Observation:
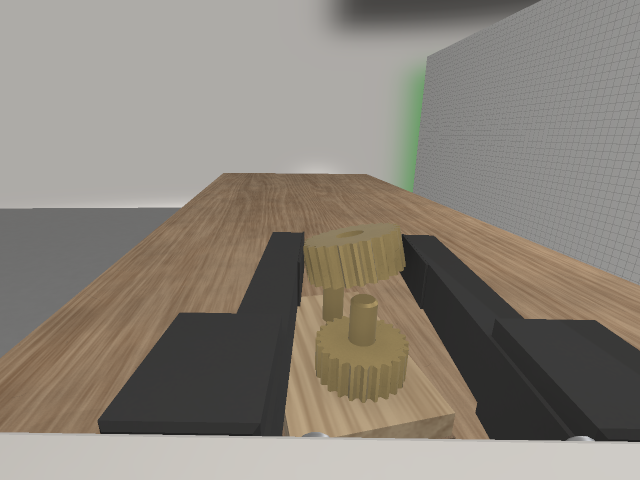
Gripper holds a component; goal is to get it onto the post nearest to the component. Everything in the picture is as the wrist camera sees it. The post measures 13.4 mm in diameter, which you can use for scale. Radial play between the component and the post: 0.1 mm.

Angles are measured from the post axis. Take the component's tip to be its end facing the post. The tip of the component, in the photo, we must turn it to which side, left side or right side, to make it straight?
left
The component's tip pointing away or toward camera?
toward
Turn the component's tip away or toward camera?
away
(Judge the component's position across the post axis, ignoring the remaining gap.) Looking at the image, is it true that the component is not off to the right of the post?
Yes
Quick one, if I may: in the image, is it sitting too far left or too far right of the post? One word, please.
left
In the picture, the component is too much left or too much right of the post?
Too much left
